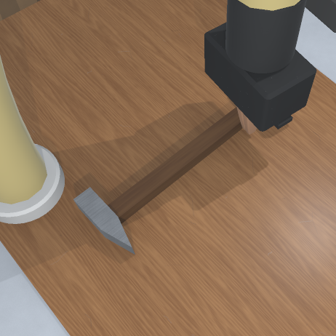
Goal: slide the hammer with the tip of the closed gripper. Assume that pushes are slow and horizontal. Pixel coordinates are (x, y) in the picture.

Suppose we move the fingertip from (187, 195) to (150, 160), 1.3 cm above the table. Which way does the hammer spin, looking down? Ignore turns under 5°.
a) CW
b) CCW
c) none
b
